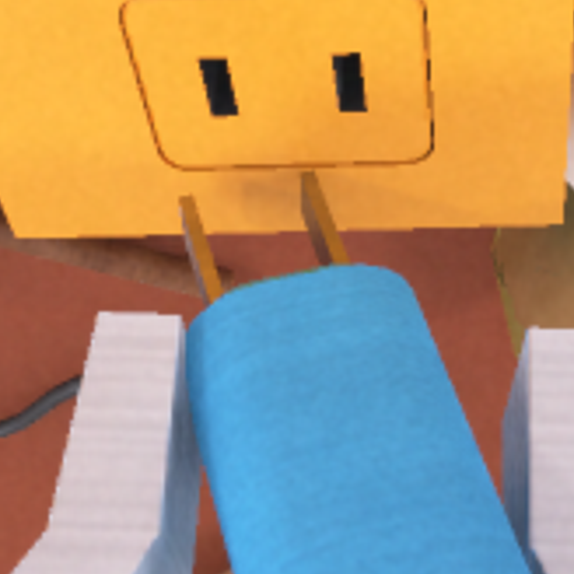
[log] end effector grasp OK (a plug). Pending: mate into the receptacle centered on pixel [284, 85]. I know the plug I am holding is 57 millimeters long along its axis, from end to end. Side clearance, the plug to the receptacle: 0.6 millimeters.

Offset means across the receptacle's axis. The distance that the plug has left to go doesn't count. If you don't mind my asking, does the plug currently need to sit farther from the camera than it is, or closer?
closer

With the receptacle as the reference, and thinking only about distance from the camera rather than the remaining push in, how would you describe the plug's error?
Further from the camera than the target

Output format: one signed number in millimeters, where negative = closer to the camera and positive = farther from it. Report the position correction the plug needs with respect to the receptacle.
-14.7

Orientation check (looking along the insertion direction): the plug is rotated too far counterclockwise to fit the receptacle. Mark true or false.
False

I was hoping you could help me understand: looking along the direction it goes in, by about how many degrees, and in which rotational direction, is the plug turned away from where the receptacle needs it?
6° clockwise

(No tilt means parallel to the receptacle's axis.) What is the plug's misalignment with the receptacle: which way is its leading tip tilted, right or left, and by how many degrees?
Left, 18 degrees

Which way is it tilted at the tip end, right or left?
left

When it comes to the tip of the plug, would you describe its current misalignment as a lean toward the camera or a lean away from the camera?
Away

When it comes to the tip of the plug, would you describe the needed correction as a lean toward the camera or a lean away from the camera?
Toward

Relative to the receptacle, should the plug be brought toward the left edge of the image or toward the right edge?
It should be brought toward the right edge.

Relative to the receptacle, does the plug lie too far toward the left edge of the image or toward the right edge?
It lies too far toward the left edge.
